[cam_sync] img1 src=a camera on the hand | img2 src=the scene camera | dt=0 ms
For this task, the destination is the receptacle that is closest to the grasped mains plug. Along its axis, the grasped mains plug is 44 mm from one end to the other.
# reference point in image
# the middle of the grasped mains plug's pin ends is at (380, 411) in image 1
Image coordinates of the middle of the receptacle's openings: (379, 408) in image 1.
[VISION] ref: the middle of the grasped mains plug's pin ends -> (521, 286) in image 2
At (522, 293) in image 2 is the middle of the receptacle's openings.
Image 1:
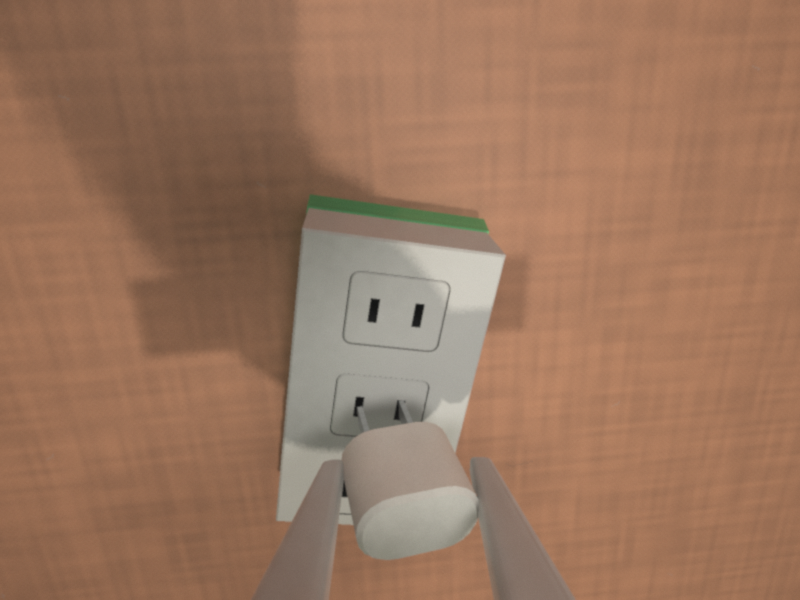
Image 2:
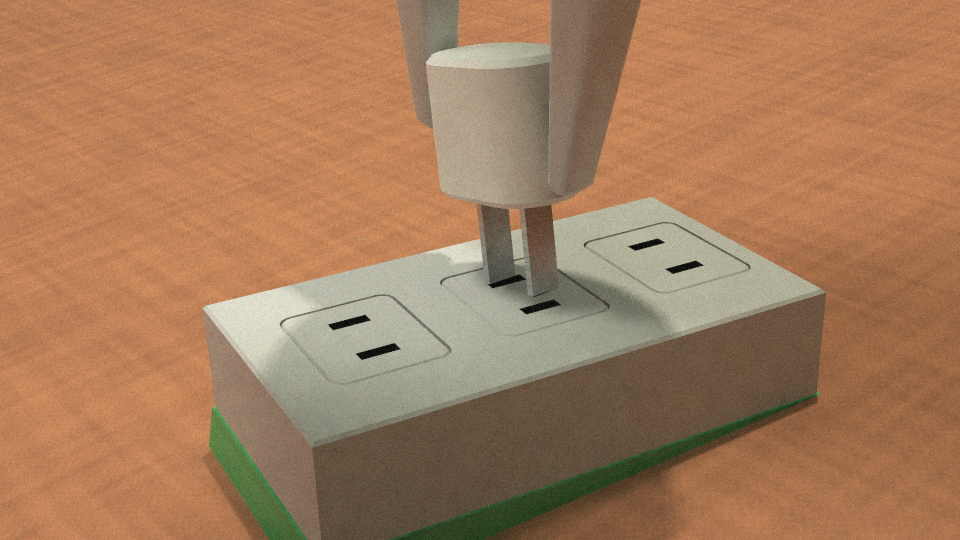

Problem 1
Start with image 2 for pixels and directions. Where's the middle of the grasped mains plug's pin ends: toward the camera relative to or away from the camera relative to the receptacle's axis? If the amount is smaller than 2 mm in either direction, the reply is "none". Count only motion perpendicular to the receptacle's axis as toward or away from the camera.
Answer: none

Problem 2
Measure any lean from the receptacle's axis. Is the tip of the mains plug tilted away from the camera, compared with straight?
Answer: No

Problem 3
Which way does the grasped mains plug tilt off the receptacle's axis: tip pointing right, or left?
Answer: Right

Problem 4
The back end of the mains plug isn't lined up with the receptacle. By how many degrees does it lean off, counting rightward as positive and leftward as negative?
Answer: -5°

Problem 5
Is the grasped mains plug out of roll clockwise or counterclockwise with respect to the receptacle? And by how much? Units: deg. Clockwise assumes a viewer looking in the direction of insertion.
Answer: Counterclockwise, 10°

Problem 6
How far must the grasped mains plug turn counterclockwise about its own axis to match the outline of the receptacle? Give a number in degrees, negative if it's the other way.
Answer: -10

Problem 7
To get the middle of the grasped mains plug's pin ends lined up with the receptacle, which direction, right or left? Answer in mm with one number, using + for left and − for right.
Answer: -0.2
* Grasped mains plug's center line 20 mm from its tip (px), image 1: (396, 455)
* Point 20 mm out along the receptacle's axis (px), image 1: (382, 452)
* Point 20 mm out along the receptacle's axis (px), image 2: (521, 194)
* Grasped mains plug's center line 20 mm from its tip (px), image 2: (511, 183)
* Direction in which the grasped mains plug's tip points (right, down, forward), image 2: [0.11, 0.95, 0.29]
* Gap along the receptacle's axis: 1.3 mm
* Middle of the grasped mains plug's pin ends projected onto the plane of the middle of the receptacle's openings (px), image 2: (521, 293)
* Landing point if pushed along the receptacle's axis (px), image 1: (380, 408)

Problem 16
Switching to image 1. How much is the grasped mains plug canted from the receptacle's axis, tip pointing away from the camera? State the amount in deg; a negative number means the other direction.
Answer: -2
